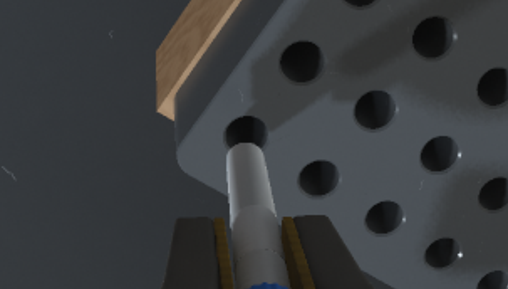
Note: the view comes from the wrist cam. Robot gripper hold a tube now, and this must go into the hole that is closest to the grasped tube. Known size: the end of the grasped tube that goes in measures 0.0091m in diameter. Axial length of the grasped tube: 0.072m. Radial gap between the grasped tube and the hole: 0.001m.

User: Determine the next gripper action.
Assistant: Tilt the tube's tail end 8° away from the camera, pivoting on its tip. Shift the tube 0.17 cm right and 0.37 cm away from the camera. Then push it straight in.
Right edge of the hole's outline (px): (267, 131)
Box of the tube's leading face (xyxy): [227, 142, 262, 175]
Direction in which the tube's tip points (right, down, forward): [0.03, -0.41, 0.91]
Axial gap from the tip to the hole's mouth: 1.78 cm
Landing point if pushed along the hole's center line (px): (237, 125)
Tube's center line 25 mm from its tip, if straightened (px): (257, 217)
